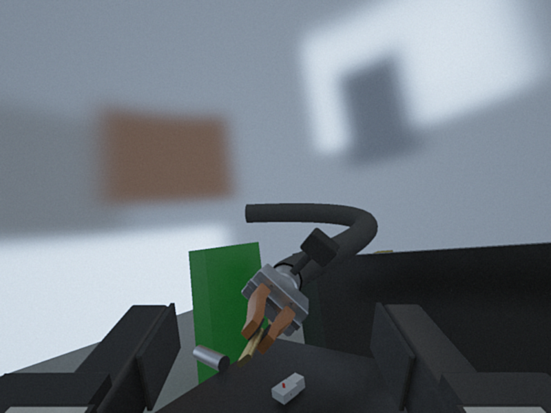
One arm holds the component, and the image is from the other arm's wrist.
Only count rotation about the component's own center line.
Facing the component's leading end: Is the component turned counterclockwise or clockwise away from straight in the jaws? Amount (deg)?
Clockwise, 10°
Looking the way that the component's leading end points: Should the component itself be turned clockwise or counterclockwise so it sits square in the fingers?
Clockwise
